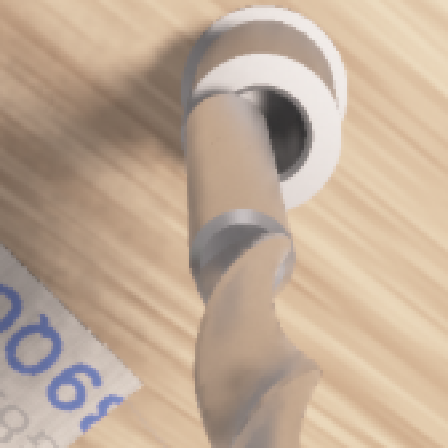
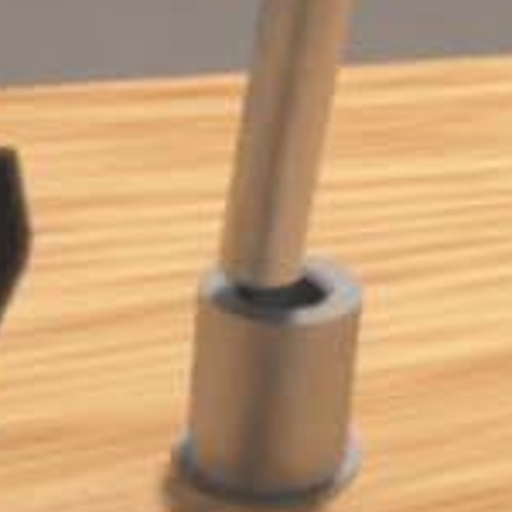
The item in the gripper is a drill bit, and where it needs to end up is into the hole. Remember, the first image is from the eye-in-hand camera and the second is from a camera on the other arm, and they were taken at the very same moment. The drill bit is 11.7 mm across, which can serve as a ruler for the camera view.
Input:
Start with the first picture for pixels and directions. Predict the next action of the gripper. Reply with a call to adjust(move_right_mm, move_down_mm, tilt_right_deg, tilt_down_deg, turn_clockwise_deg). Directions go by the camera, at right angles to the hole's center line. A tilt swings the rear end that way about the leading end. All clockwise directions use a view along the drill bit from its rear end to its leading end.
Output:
adjust(5.0, 1.4, -5, -3, 0)
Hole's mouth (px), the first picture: x=261, y=136
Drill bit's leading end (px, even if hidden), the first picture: x=226, y=132
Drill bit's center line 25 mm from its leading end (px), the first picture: x=234, y=196
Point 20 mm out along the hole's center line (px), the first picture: x=259, y=177
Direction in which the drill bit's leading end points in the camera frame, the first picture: [-0.08, -0.51, 0.85]
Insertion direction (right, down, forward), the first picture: [0.00, -0.47, 0.88]
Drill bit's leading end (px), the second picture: x=256, y=275
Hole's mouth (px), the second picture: x=281, y=286
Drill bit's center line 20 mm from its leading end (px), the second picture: x=281, y=139
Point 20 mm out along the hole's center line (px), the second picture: x=293, y=154
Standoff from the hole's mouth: 0.0032 m
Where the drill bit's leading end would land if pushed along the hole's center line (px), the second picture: x=255, y=296
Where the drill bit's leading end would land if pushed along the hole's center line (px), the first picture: x=226, y=126
